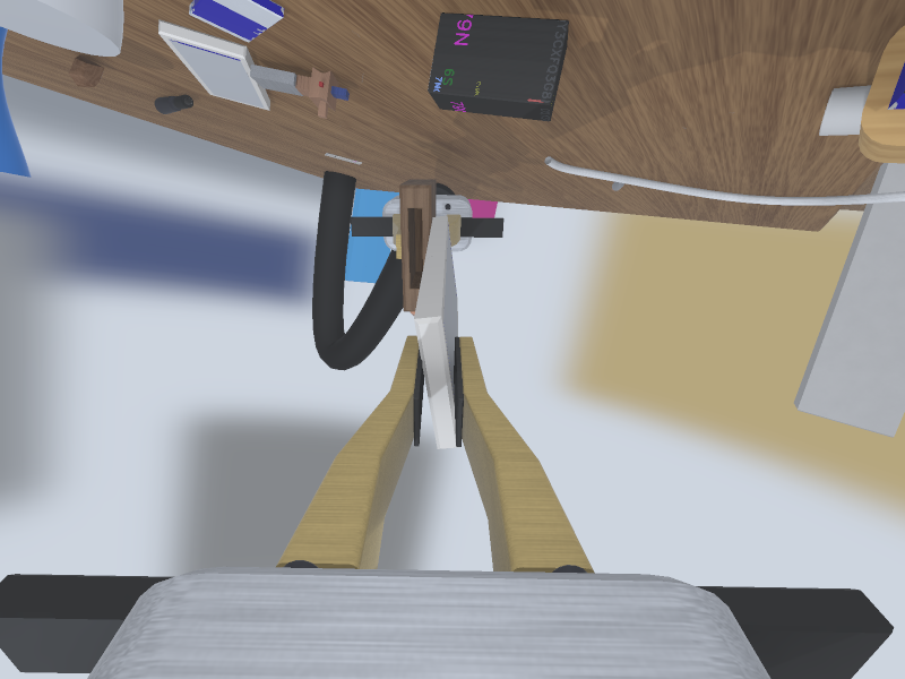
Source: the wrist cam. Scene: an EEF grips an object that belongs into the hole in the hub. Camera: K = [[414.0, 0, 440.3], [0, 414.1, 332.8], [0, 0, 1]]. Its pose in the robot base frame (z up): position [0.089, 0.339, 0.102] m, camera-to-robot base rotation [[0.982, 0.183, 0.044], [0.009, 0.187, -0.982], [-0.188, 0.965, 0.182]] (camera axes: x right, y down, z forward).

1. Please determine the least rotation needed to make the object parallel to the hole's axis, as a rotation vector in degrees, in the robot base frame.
[-5, 0, 1]
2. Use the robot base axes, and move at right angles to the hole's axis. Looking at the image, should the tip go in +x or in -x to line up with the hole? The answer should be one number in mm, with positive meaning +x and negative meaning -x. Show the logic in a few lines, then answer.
Move right ≈ -18.5 mm, along [0.98, 0.04, -0.18]
Move down in the image ≈ 0.3 mm, along [0.19, -0.22, 0.96]
x: -18.5 × 0.98 + 0.3 × 0.19 = -18.1 mm
Answer: -18.1
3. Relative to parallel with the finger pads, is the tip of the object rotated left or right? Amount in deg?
right, 1°
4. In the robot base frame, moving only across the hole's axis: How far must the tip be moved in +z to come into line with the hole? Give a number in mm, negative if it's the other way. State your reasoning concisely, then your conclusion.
Move right ≈ -18.5 mm, along [0.98, 0.04, -0.18]
Move down in the image ≈ 0.3 mm, along [0.19, -0.22, 0.96]
z: -18.5 × -0.18 + 0.3 × 0.96 = 3.6 mm
Answer: 3.6
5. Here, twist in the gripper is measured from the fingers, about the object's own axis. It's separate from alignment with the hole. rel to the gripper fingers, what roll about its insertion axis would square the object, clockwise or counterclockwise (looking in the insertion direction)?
clockwise
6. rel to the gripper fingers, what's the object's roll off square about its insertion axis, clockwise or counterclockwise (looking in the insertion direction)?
counterclockwise
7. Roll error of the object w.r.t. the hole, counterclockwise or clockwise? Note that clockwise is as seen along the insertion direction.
counterclockwise
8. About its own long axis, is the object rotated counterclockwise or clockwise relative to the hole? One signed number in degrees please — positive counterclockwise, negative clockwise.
7
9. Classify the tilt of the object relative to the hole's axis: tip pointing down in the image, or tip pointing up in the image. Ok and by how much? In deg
up, 6°
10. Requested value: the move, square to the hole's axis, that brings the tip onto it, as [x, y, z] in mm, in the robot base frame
[-18.2, -0.8, 3.6]
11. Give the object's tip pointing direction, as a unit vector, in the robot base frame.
[-0.02, -0.95, -0.31]
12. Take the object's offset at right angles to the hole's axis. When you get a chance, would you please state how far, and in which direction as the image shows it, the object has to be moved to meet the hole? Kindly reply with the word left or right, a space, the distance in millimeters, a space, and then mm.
left 18.5 mm
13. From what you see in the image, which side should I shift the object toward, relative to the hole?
The left
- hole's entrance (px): [415, 250]
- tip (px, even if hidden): [445, 259]
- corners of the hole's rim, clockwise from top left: [407, 208], [421, 208], [423, 288], [410, 288]
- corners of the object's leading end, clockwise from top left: [435, 218], [445, 217], [455, 297], [446, 298]
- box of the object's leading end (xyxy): [435, 217, 455, 298]
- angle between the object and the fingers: 2°
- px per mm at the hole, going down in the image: 1.7
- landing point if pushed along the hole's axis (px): [446, 249]
